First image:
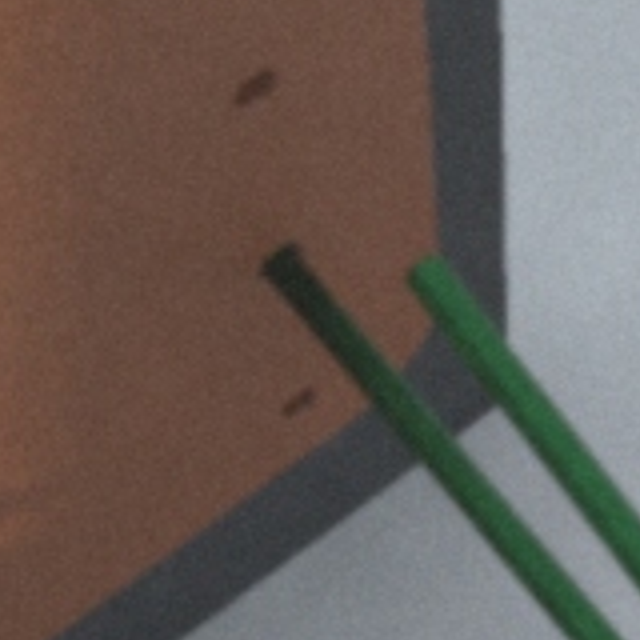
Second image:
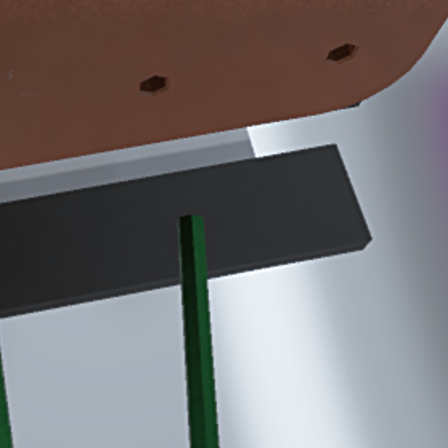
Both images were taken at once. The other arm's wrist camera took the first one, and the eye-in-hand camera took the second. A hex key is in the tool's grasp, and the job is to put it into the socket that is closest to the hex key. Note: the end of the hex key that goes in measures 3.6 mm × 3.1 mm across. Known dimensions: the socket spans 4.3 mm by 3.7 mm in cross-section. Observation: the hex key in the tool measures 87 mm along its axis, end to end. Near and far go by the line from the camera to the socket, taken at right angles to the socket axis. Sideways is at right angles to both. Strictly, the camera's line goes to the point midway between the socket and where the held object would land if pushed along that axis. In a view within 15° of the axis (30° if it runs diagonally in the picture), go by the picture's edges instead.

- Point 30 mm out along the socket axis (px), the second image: [208, 290]
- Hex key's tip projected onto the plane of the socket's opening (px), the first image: [262, 86]
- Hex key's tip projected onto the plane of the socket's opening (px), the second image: [154, 88]
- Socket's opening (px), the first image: [255, 92]
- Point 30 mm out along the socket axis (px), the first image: [495, 367]
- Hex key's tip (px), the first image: [420, 265]

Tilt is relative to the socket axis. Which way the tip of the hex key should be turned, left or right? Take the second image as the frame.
It should be turned to the left.

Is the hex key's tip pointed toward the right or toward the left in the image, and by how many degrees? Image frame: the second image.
Toward the right, 11°
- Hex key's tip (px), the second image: [190, 218]
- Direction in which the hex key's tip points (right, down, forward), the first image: [-0.59, -0.71, 0.39]

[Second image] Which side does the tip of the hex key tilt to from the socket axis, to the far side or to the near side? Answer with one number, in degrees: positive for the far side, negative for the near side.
3

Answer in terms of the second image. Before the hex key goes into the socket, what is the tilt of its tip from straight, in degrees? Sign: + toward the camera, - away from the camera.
-3°
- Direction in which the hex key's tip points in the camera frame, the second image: [0.00, -0.89, 0.45]
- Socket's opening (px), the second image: [153, 86]
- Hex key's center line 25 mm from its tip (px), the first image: [630, 541]
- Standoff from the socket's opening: 20 mm

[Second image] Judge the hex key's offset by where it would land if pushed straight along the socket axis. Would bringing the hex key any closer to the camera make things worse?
No

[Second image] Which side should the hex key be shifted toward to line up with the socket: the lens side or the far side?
the lens side
